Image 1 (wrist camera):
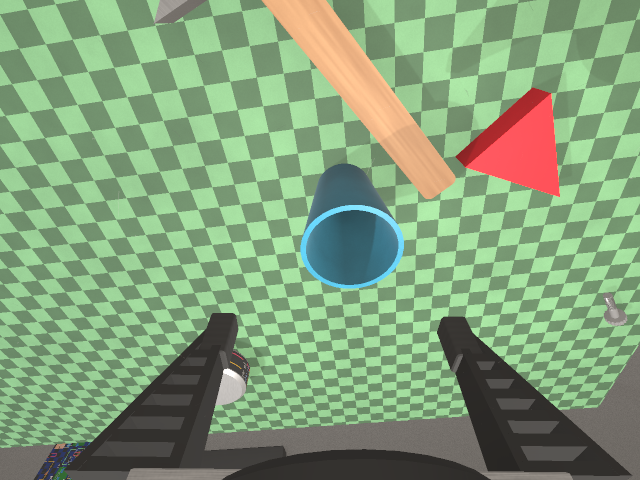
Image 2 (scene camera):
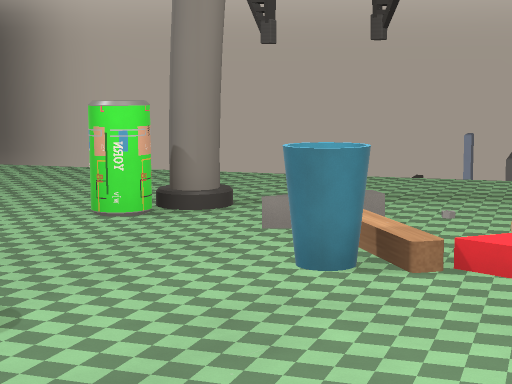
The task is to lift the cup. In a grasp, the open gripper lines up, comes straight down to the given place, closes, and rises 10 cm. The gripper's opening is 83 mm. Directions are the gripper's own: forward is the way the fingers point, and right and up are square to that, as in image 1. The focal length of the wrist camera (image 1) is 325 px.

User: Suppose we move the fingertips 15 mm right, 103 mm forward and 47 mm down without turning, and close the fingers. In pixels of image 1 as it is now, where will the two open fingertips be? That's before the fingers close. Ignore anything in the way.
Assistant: [294, 259] and [403, 261]

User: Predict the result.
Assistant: It slips out as the fingers close.

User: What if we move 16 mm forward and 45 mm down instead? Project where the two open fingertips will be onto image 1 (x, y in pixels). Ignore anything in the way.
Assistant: [254, 356] and [410, 358]

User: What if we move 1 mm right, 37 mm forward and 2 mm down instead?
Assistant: [254, 268] and [417, 271]
